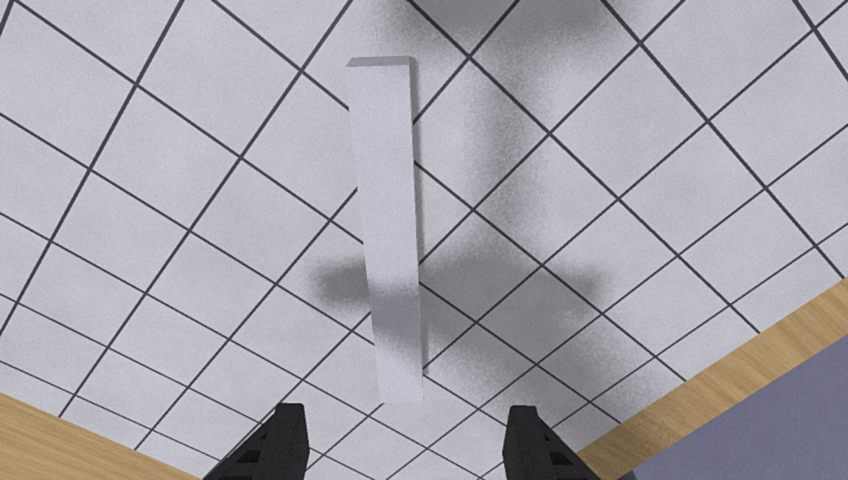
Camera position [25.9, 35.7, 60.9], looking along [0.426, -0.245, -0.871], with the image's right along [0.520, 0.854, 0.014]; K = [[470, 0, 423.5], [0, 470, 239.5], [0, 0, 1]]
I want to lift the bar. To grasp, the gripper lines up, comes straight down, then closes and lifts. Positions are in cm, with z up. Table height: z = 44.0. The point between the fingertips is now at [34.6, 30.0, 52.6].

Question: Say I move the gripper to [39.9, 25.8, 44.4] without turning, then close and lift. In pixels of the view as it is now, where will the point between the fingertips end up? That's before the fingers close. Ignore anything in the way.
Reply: [395, 381]

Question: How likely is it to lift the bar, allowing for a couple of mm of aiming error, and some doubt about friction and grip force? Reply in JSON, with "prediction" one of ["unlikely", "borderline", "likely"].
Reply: {"prediction": "likely"}
